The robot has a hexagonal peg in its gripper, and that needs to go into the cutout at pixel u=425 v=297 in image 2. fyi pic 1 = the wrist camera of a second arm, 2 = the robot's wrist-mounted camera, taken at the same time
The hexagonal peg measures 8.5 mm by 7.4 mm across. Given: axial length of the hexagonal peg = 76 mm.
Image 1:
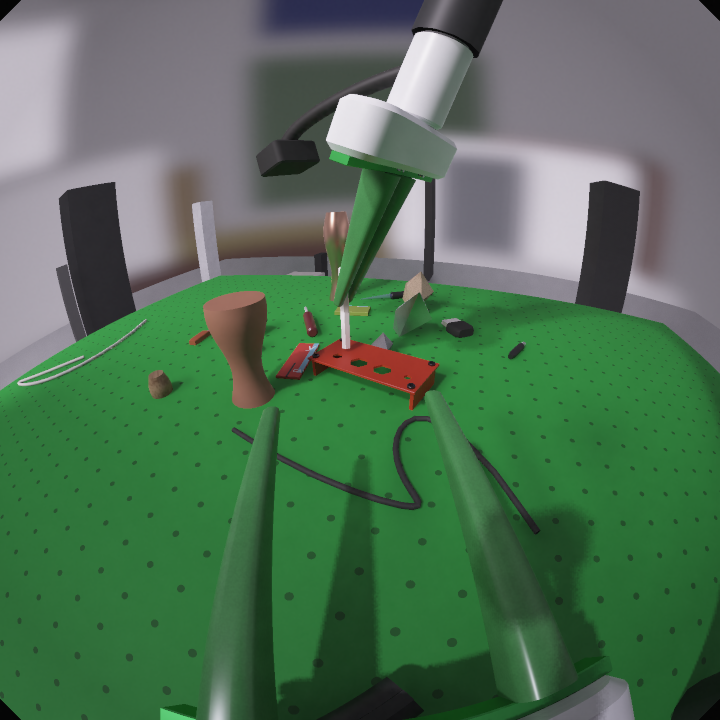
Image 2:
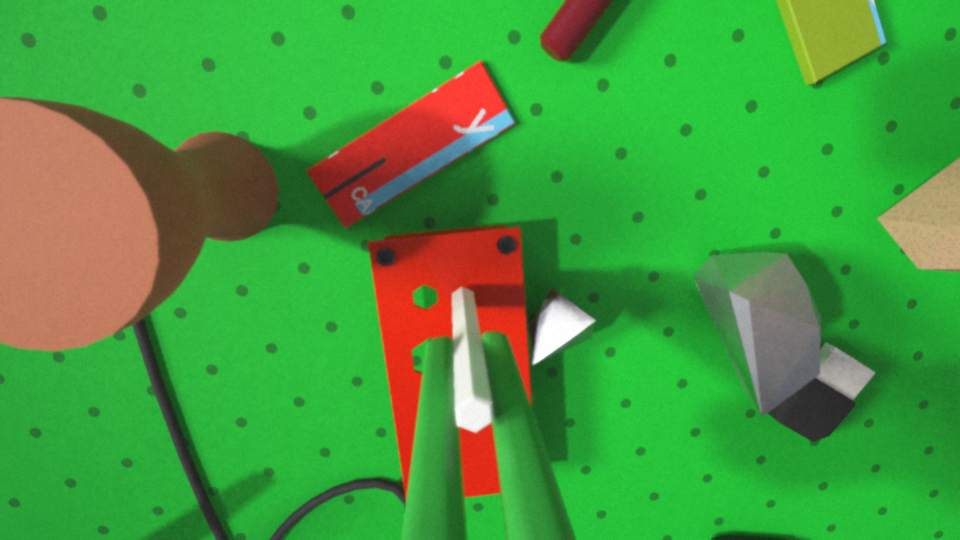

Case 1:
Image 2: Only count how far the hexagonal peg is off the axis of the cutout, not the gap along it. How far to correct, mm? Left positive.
13 mm
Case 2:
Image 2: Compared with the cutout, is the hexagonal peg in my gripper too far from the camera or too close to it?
It's too close to the camera.
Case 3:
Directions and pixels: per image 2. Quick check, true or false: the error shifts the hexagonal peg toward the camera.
True
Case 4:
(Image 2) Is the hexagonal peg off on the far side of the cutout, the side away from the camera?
No
